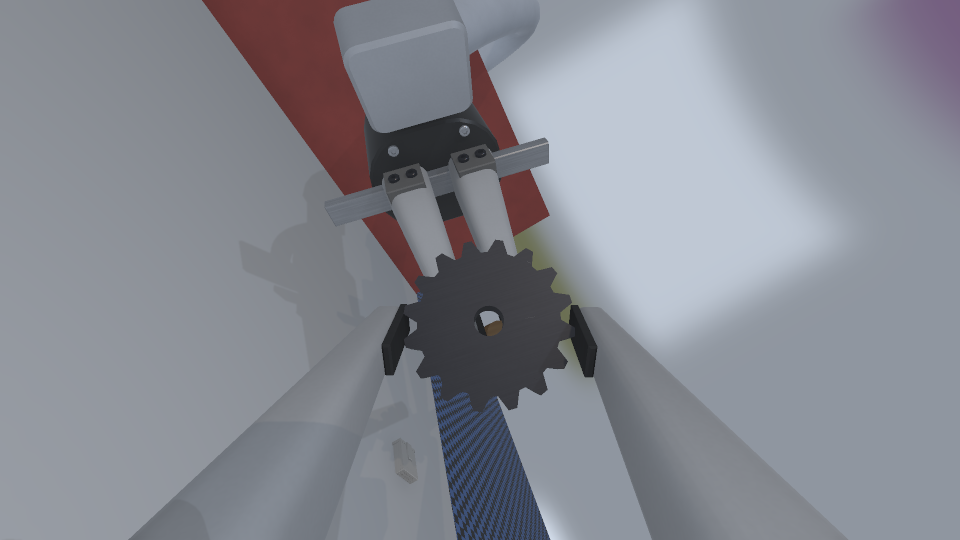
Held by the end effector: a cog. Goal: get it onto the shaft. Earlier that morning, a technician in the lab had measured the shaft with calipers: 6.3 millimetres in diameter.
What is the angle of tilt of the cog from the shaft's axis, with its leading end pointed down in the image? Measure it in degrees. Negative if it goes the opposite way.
-2

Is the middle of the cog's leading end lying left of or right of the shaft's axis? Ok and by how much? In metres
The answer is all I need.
Left, 0.0029 m

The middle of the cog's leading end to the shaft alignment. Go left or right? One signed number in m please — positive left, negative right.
-0.0029

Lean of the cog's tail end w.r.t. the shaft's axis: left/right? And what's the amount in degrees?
Right, 1°

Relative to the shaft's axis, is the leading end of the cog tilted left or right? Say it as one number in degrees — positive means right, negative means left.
-1

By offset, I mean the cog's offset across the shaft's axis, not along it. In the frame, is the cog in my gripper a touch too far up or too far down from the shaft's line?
up

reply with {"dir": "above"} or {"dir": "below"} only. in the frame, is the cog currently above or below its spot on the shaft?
{"dir": "above"}

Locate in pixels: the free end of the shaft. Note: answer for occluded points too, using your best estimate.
(498, 331)

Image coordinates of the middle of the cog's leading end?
(488, 324)

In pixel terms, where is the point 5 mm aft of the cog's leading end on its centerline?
(488, 322)

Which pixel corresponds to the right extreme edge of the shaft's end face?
(509, 331)

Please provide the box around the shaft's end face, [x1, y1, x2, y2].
[487, 320, 509, 342]

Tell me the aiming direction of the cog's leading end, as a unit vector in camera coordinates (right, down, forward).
[0.01, 0.26, 0.97]

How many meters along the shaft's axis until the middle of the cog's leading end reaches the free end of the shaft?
Hard to tell when looking along the axis: roughly 0.0030 to 0.0140 m. A side view would help.

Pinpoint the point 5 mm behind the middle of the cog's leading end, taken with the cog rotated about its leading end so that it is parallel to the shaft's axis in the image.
(488, 321)

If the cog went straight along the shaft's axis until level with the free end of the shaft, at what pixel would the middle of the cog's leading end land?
(488, 327)
